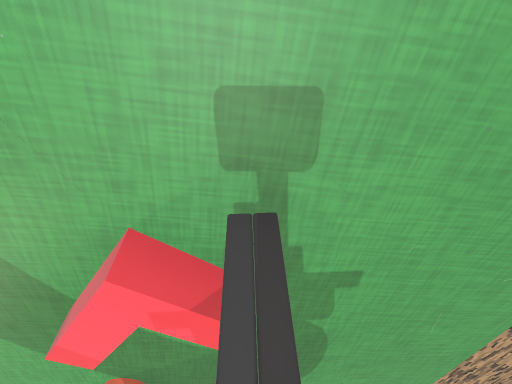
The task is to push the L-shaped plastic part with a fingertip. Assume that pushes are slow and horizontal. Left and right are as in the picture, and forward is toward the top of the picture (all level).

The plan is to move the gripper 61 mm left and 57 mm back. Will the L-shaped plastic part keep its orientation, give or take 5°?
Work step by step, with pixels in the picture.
The push goes from [253, 230] to [147, 303].
In the picture, it goes mostly left.
The center of mass is at [141, 304]. Projected to the push's height, it's at [140, 309].
The push's line passes through the center of mass.
Pushing left, through the center of mass, slides it with almost no turn.
Answer: Yes.

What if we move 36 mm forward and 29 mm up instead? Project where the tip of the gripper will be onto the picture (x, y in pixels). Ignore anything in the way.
[254, 213]

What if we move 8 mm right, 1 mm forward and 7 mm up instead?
[270, 240]

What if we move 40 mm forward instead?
[252, 153]
